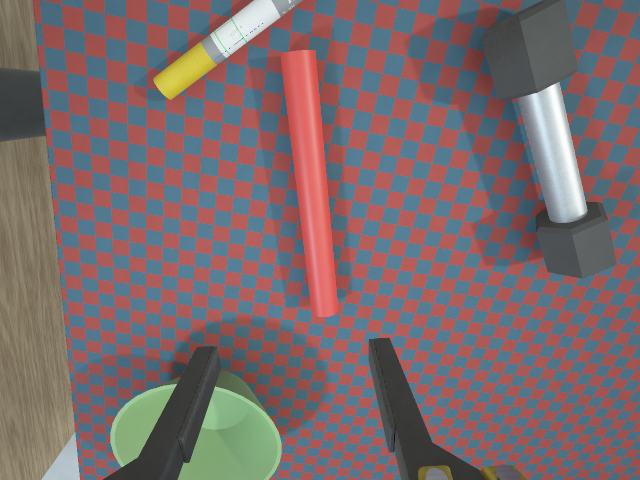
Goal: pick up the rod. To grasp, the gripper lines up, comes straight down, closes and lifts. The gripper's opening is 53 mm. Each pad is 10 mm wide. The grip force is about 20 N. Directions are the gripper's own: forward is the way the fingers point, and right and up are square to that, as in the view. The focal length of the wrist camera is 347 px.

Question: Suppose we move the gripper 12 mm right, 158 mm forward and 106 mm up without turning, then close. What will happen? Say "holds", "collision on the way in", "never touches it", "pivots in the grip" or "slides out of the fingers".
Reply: holds

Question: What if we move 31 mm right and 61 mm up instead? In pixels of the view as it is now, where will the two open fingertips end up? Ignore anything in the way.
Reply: (296, 183) and (478, 175)

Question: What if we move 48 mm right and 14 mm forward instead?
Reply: (351, 326) and (484, 319)
